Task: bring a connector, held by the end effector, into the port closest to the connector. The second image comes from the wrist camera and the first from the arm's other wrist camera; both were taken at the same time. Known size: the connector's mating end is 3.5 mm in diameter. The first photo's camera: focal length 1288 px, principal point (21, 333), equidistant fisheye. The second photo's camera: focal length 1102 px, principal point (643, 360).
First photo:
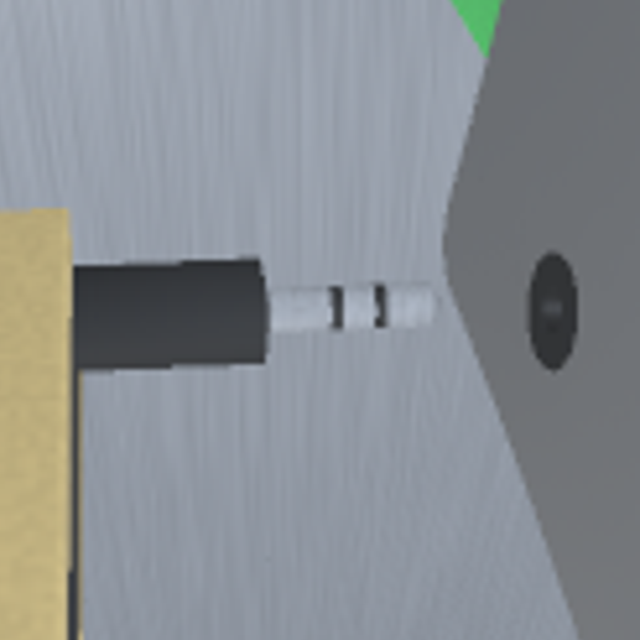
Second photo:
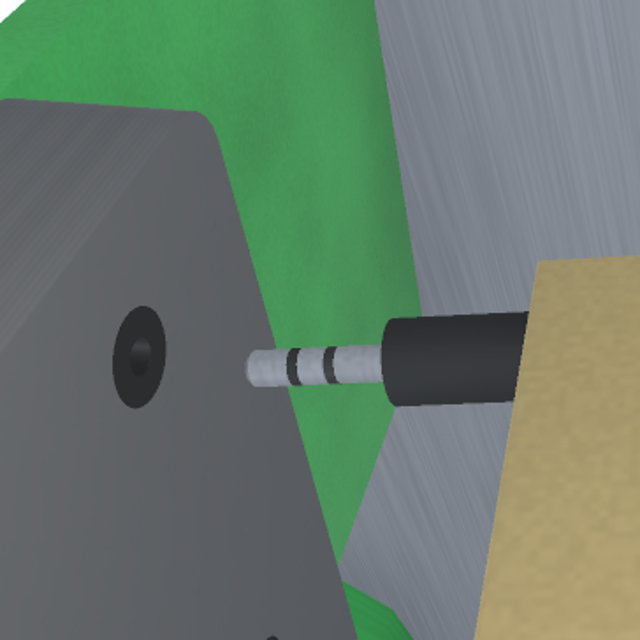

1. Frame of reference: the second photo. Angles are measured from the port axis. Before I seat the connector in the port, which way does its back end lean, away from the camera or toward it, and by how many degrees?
Toward the camera, by 2 degrees.
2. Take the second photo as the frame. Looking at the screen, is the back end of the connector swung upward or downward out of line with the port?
upward
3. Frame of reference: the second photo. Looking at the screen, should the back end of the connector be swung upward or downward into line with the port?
downward
